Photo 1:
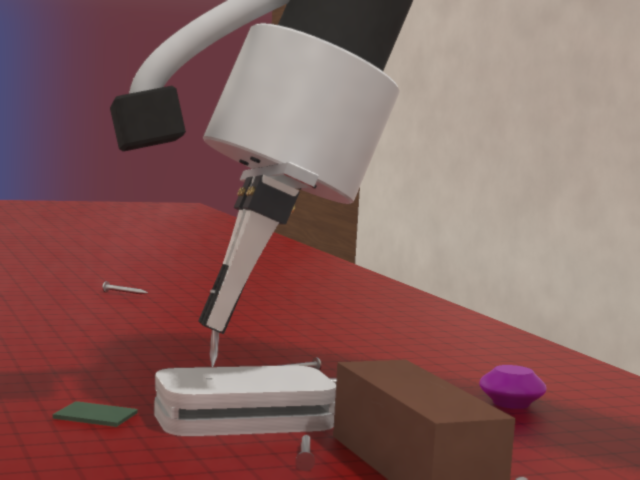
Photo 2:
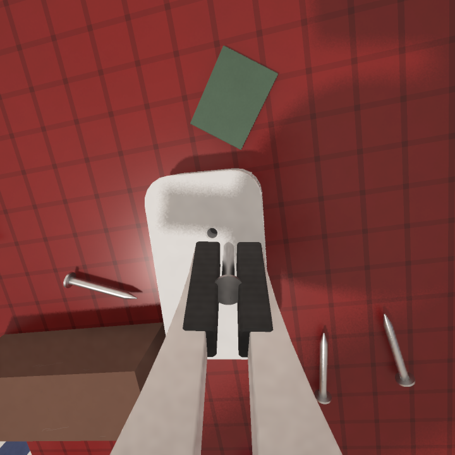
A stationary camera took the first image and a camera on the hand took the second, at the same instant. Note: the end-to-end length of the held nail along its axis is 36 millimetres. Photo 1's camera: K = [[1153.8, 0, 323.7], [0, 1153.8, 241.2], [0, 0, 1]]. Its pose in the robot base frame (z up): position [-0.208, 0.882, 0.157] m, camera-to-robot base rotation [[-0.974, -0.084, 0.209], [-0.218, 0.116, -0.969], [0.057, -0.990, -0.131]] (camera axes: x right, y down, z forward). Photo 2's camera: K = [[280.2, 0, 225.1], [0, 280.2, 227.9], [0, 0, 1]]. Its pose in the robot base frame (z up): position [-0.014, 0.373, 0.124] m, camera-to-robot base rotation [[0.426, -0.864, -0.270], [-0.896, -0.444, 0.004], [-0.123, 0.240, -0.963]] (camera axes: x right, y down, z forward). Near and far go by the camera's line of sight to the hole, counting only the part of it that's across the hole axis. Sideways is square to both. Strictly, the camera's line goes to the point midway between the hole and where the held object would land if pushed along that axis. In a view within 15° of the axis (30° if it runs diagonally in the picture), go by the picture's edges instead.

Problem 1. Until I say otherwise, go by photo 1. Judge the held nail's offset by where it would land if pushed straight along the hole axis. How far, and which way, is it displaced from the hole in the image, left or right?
1 mm right
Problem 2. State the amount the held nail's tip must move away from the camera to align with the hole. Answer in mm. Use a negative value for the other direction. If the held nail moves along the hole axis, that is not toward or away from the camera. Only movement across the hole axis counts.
-7
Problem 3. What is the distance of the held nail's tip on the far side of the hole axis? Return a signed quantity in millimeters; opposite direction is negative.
+7
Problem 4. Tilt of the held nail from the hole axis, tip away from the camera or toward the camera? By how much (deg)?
toward, 7 degrees
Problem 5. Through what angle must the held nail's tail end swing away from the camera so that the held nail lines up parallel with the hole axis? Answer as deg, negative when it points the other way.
-7
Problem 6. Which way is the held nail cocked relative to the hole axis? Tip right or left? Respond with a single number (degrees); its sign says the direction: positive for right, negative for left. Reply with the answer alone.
-2
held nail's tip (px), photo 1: (212,366)
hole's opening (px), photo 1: (209,378)
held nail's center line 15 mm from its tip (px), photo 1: (215,335)
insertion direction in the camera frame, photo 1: [-0.06, 0.99, 0.13]
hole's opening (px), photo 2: (212,233)
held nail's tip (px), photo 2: (228,242)
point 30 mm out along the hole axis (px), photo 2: (194,260)
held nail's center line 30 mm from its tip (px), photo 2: (228,279)
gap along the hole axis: 4 mm
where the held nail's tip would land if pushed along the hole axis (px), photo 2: (229,239)
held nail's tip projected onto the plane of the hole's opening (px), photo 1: (212,374)
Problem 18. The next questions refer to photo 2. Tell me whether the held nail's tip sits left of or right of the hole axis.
right
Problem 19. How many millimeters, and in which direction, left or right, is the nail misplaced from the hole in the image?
7 mm, right
